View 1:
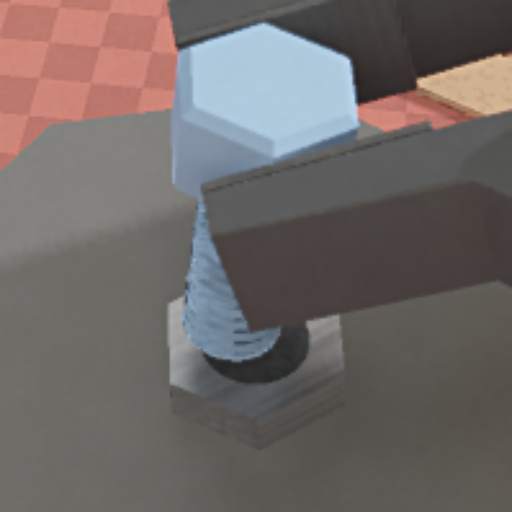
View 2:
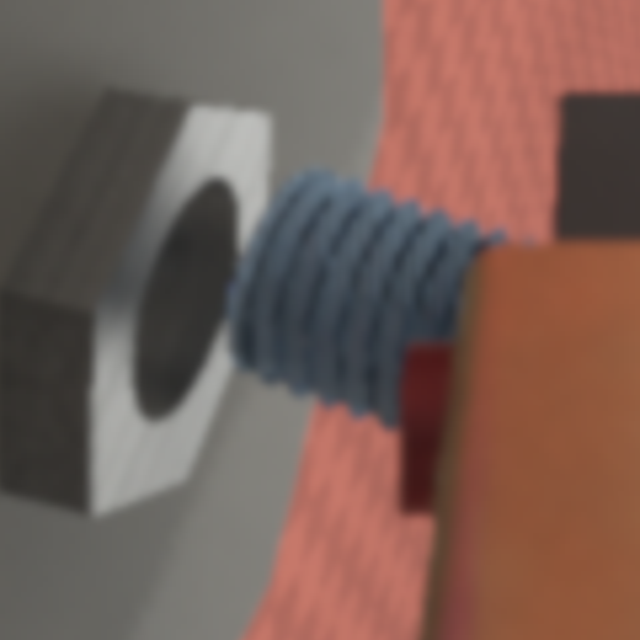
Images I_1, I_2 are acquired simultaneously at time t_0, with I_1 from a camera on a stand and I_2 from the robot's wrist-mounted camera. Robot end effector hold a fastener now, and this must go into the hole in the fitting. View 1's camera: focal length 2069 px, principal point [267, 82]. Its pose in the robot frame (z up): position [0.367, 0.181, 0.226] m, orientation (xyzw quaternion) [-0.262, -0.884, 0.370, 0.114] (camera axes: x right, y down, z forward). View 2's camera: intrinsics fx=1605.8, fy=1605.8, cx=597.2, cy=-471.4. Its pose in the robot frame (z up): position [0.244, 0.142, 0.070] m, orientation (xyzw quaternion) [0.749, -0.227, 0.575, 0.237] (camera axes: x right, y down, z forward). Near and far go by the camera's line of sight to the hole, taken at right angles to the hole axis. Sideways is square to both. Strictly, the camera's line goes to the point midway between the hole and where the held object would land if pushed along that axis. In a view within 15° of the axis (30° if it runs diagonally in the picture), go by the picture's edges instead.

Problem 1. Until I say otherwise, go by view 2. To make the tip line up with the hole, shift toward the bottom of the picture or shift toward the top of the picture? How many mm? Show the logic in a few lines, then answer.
Tip at [277, 266], hole at [189, 296]
Gap along the axis ≈ 4.1 mm
Pushed straight in, it lands at [213, 252]
Its miss has a component of 47.7 px toward the top of the picture
Scale that way ≈ 19.0 px/mm
Offset = 47.7 / 19.0 = 2.5 mm
Final answer: 2.5 mm down

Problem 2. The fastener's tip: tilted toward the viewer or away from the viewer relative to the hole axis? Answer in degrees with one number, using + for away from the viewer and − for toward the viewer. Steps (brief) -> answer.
If it were straight, the fastener would be seen about 70° from end-on
It's seen about 67° from end-on
Its back end leans 70 - 67 = 3° toward the viewer, so its tip points away from the viewer
Final answer: 3

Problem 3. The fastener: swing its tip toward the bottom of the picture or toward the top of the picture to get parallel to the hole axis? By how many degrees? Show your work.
Tip at [277, 266]
10 mm back along its center line: [428, 321]
If it were straight, that would be at [436, 300]
The difference has a component of 22.1 px toward the bottom of the picture
At about 19.38 px/mm, that's 22.1 / 19.38 = 1.1 mm
Its back end leans asin(1.1 / 10) = 6° that way, so its tip points toward the top of the picture
Final answer: 6 deg down

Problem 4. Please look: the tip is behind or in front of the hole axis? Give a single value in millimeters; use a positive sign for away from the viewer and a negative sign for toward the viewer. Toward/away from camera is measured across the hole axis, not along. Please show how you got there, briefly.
View 2: tip at [277, 266], hole at [189, 296]
View 1: tip at [231, 325], hole at [255, 339]
Let g be the gap along the axis, d the offset away from view 2's camera, and s the offset downward in view 2
s ≈ -2.5 mm
In view 2 it looks 4.5 mm out along the axis: 0.93 g + 0.38 d = 4.5
In view 1 it looks -2.9 mm across the axis (right is positive): -0.83 d + 0.55 s = -2.9
Solving: g = 4.1 mm, d = 1.8 mm
Final answer: 1.8
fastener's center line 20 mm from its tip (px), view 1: [249, 203]
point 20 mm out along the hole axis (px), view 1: [256, 228]
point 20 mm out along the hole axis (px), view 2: [518, 369]
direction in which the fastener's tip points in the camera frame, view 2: [-0.93, -0.17, 0.32]
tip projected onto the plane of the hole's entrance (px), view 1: [231, 347]

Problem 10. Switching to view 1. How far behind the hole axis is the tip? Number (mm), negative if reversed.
-1.1
